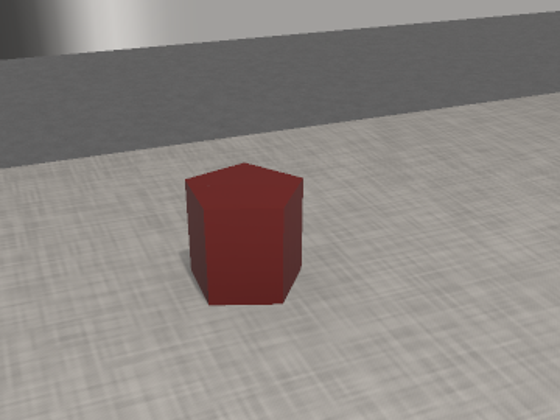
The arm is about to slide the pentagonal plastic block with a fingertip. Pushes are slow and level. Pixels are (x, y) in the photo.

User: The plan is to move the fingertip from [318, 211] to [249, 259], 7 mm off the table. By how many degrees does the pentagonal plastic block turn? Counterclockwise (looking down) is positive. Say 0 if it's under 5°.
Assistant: 0

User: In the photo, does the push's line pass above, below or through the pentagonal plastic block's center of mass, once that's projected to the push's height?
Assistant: Through it

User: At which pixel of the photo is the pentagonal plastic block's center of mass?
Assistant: [245, 234]
